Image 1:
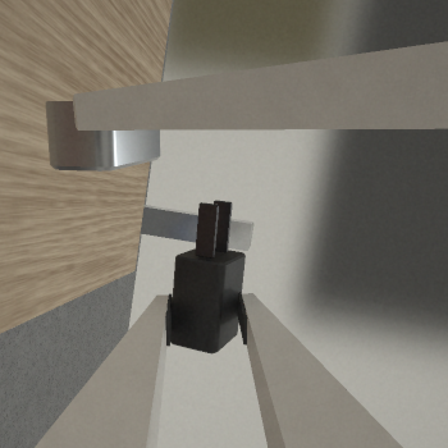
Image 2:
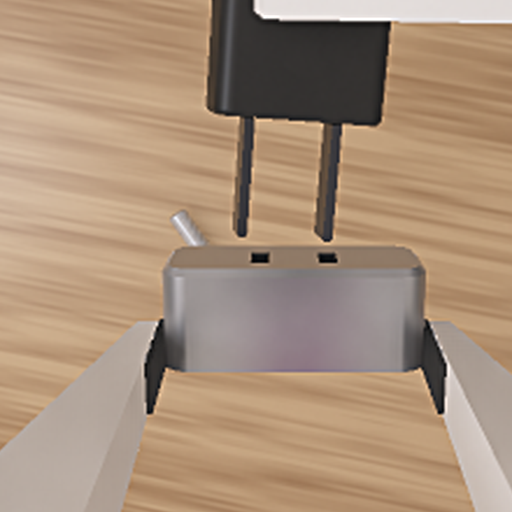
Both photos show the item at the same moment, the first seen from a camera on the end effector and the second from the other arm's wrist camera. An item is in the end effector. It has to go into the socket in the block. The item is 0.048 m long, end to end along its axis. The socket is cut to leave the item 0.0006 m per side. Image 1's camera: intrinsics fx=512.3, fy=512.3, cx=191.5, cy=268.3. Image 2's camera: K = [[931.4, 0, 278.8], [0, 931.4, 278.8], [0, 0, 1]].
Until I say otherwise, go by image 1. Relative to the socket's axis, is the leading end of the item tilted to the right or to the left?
Right
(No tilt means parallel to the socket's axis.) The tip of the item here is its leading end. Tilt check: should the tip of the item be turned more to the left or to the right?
left
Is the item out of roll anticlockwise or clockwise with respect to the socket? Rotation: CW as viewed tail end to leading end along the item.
Anticlockwise
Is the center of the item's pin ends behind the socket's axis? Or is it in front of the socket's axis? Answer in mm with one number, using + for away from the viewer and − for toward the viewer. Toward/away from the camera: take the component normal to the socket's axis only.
-8.7
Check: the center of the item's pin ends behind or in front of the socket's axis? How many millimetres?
8.7 mm in front
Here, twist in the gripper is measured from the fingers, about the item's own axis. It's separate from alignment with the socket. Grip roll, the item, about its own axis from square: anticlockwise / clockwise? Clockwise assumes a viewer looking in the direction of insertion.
Anticlockwise
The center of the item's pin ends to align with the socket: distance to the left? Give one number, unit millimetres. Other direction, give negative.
34.0
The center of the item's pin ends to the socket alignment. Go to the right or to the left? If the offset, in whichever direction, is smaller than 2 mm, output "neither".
Left
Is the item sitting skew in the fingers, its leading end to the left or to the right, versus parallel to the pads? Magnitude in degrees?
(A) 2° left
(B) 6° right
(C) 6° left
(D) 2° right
B
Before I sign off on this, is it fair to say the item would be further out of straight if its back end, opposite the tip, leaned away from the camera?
No
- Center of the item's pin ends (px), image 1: (216, 202)
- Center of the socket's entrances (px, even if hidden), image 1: (113, 164)
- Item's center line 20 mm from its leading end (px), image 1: (211, 261)
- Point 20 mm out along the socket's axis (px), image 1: (115, 222)
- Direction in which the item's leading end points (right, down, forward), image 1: [0.08, -0.97, -0.23]
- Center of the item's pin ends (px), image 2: (281, 236)
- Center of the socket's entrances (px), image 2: (293, 257)
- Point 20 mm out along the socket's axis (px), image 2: (294, 151)
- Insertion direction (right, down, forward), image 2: [0.00, 0.97, 0.26]
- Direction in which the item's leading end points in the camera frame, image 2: [-0.08, 0.98, 0.20]
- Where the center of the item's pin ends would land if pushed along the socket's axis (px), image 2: (281, 311)
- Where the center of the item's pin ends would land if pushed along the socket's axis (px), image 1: (217, 166)
